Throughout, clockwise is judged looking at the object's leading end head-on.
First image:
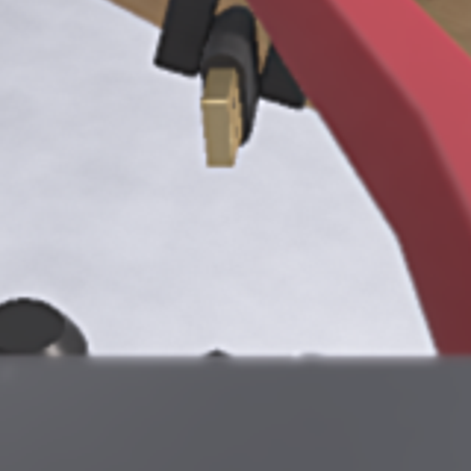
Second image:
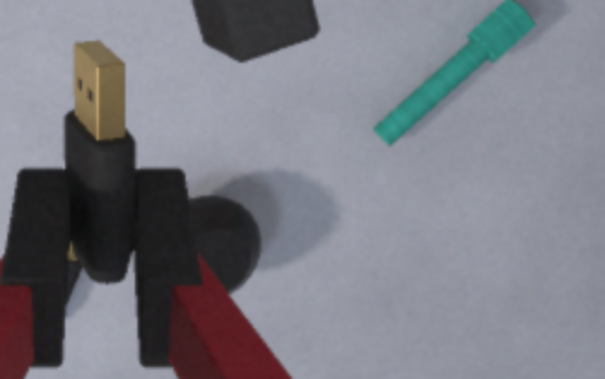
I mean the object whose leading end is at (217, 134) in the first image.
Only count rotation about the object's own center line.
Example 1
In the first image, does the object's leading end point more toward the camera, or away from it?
toward
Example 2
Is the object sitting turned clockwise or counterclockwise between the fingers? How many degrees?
counterclockwise, 19°
